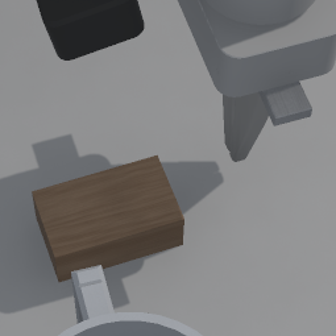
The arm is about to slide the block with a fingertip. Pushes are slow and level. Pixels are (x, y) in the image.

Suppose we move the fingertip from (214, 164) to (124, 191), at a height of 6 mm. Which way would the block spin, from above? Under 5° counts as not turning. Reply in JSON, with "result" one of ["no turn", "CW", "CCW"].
{"result": "CCW"}
